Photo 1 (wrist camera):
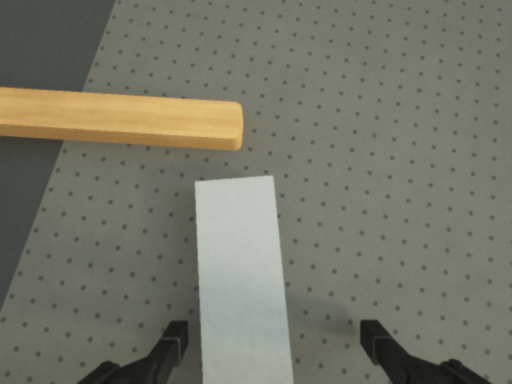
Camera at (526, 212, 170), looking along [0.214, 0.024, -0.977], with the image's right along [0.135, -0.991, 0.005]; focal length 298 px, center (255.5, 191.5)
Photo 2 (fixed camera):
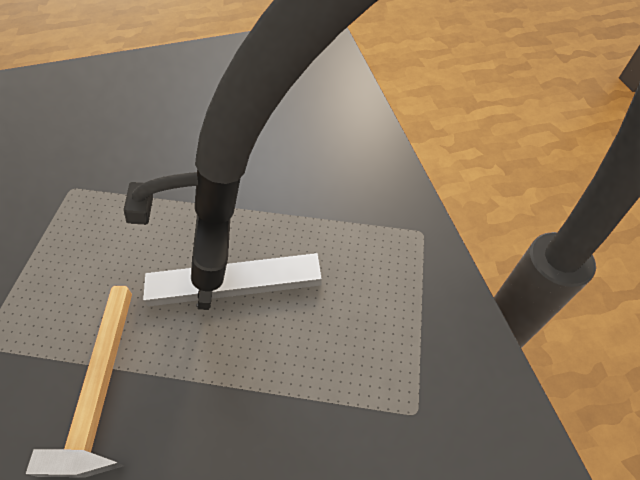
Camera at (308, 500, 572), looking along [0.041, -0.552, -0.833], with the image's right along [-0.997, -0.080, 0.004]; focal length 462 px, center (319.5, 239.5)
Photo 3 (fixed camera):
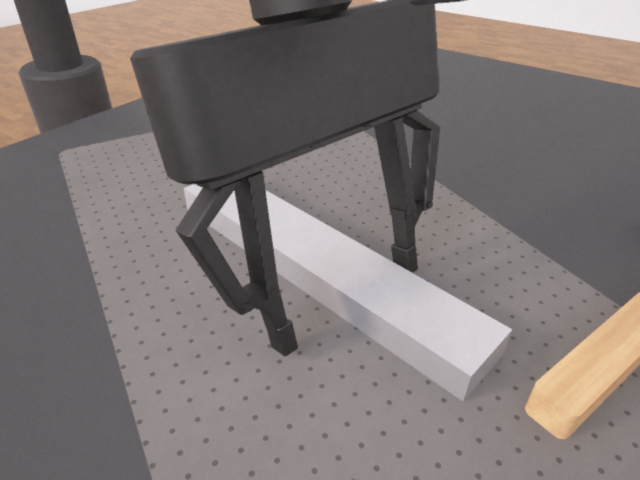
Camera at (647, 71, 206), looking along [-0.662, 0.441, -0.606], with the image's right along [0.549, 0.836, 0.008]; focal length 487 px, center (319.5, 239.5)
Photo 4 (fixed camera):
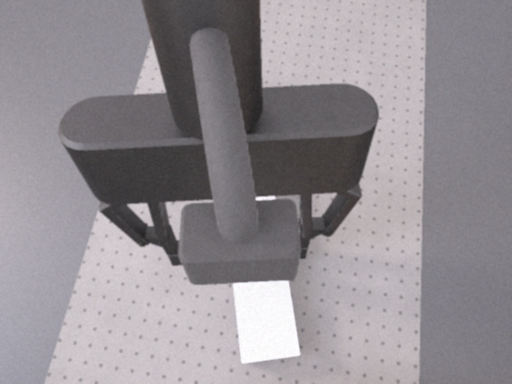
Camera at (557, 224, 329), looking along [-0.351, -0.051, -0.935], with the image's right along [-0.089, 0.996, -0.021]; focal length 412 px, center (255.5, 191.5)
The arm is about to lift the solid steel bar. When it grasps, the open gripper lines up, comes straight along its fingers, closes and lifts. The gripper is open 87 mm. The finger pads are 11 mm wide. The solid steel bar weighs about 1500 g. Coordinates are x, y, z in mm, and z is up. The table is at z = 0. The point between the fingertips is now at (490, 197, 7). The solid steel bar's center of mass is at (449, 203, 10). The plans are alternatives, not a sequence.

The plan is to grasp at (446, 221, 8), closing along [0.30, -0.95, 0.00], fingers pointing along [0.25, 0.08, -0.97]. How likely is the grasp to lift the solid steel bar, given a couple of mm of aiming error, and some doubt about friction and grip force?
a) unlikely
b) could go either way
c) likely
c

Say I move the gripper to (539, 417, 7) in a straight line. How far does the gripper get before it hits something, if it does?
About 40 mm

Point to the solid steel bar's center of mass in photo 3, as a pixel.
(318, 258)

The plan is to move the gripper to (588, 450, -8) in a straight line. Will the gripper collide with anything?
Yes

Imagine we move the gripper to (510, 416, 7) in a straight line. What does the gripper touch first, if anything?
The solid steel bar
